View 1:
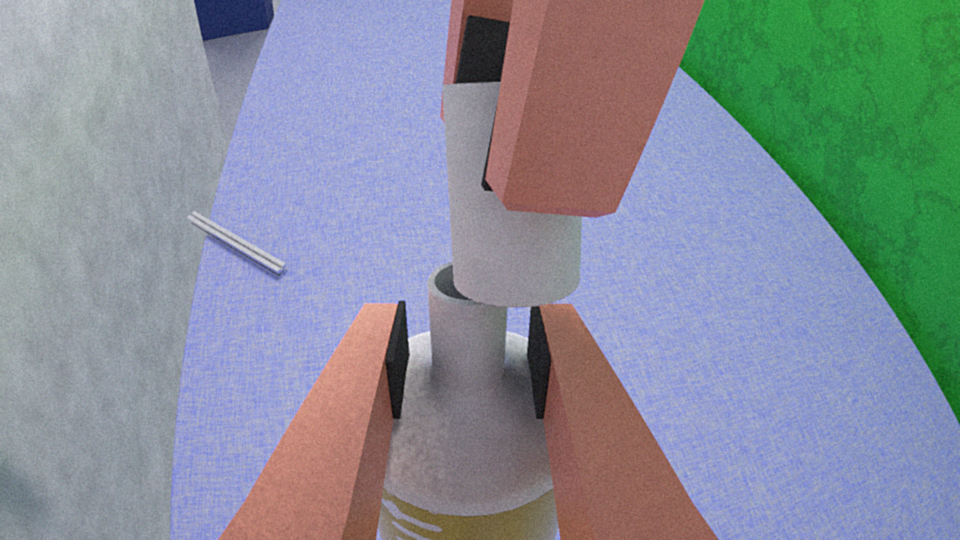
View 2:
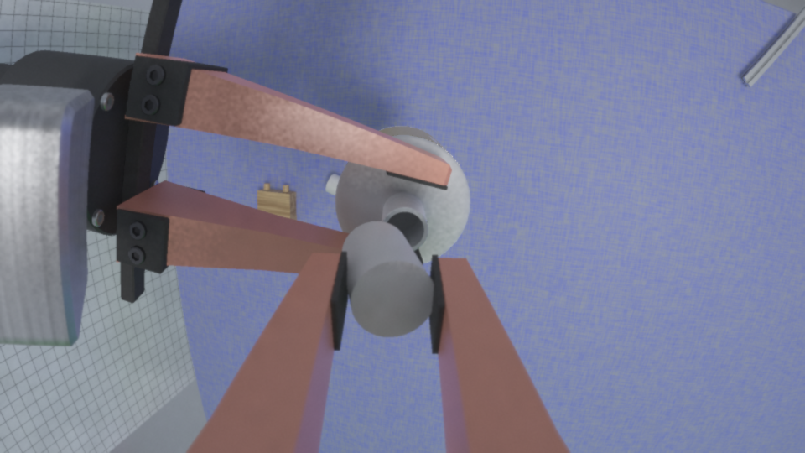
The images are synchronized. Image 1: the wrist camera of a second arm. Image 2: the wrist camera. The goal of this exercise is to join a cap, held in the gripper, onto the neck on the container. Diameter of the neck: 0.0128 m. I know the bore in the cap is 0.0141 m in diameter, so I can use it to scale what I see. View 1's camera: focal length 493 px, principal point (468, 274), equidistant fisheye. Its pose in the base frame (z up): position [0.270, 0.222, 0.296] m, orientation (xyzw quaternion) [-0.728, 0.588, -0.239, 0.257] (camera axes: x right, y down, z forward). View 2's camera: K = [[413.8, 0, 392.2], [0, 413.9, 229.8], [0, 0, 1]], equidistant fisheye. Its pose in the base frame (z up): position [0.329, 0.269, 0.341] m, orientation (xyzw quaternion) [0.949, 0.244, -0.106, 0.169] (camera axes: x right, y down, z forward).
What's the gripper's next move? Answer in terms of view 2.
Swing the cap's back end 11 deg left, pivoting on its leading end. Shift the cap 8 mm right and 5 mm towards the camera. Then push it straight on.
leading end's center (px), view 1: (516, 280)
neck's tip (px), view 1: (468, 280)
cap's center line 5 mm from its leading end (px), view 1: (516, 246)
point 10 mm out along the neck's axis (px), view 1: (468, 222)
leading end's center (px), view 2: (375, 253)
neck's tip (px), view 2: (404, 230)
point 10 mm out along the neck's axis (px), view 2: (405, 243)
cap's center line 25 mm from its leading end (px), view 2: (392, 296)
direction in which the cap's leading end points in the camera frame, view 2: [-0.18, -0.31, 0.93]
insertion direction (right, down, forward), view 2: [0.01, -0.31, 0.95]
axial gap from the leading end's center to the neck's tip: 4 mm
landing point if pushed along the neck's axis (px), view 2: (375, 247)
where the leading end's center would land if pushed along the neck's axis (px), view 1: (515, 303)
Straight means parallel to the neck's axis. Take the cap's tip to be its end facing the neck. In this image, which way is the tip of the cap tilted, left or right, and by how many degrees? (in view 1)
Right, 3 degrees
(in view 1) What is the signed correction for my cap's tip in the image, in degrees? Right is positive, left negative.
-3°
